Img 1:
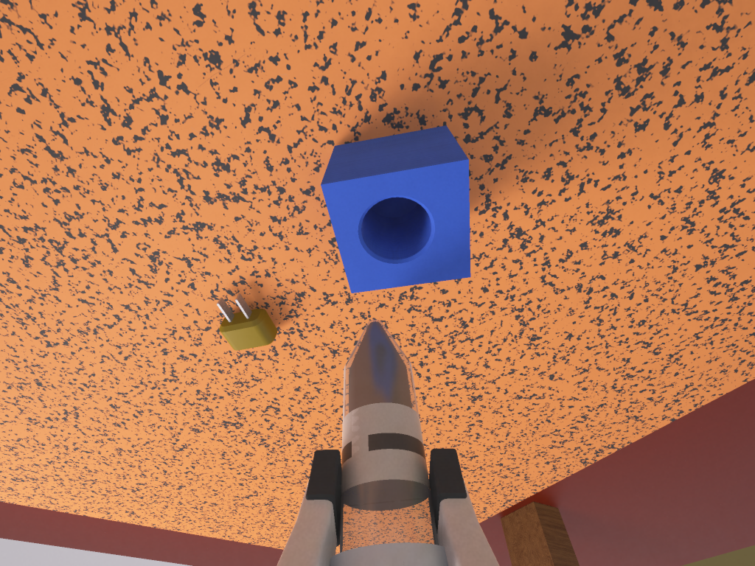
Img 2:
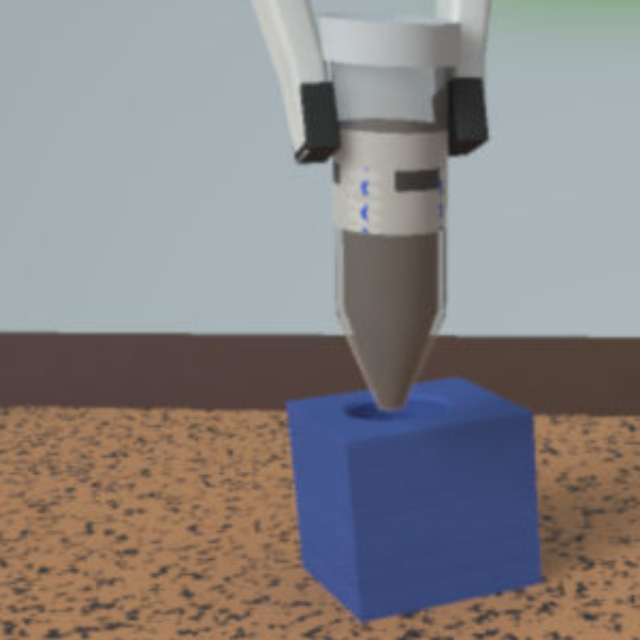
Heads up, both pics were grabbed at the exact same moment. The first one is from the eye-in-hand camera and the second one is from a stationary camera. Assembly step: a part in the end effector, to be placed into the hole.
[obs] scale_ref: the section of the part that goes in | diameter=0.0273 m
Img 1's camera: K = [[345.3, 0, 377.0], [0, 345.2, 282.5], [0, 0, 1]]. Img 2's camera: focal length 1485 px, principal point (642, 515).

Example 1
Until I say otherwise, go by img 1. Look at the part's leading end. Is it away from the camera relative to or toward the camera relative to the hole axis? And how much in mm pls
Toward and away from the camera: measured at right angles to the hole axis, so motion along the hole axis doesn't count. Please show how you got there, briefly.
Img 1: tip at (374, 324), hole at (396, 231)
Img 2: tip at (391, 407), hole at (397, 406)
Let g be the gap along the axis, d the offset away from img 1's camera, and s the offset to the right in img 1
s ≈ -10.3 mm
In img 1 it looks 40.7 mm out along the axis: 0.48 g + 0.87 d + 0.07 s = 40.7
In img 2 it looks -0.1 mm out along the axis: 0.97 g - 0.23 d + 0.05 s = -0.1
Solving: g = 10.4 mm, d = 41.9 mm
So: away, 41.9 mm

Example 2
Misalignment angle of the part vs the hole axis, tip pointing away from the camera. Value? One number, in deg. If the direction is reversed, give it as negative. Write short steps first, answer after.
Tip at (374, 324)
50 mm back along its center line: (381, 432)
If it were straight, that would be at (373, 426)
The difference has a component of 6.2 px away from the camera
At about 1.58 px/mm, that's 6.2 / 1.58 = 3.9 mm
Its back end leans asin(3.9 / 50) = 4° that way, so its tip points toward the camera
So: -4
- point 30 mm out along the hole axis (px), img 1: (400, 274)
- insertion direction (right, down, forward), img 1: [0.00, -0.60, 0.80]
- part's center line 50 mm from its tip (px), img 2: (390, 209)
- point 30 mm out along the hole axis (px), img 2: (389, 301)
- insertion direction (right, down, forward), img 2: [0.02, 0.95, 0.31]
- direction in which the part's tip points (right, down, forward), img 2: [-0.06, 0.93, 0.36]
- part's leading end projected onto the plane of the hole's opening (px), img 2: (394, 446)
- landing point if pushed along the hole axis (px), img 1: (375, 309)

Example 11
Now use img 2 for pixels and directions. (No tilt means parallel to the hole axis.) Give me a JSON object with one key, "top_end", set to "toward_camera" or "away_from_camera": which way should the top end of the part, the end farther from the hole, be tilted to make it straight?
{"top_end": "away_from_camera"}

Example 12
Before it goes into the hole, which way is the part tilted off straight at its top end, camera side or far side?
Camera side
